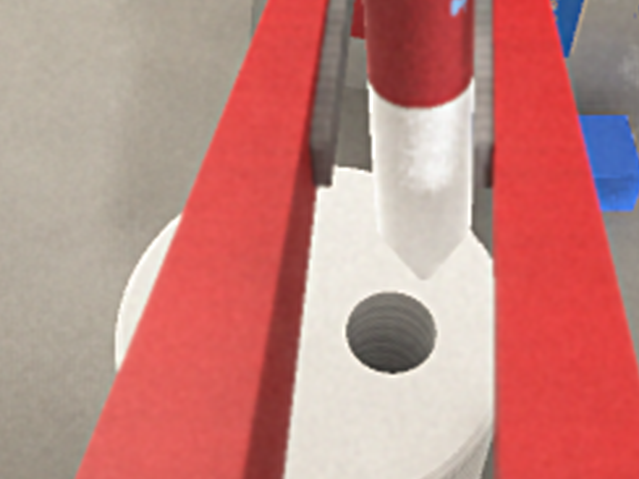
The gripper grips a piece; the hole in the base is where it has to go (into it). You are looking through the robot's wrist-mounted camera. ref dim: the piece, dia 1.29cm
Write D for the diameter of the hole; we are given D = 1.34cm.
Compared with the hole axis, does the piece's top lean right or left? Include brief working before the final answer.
Tip at [425, 270]
30 mm back along its center line: [422, 123]
If it were straight, that would be at [454, 126]
The difference has a component of 32.4 px left
At about 7.93 px/mm, that's 32.4 / 7.93 = 4.1 mm
Its top leans asin(4.1 / 30) = 8° that way, so its tip points right
Answer: Left
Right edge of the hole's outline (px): [436, 340]
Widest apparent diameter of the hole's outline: 91 px
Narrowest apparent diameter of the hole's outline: 81 px
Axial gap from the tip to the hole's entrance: 15.2 mm
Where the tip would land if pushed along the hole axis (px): [412, 332]
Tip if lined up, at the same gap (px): [403, 268]
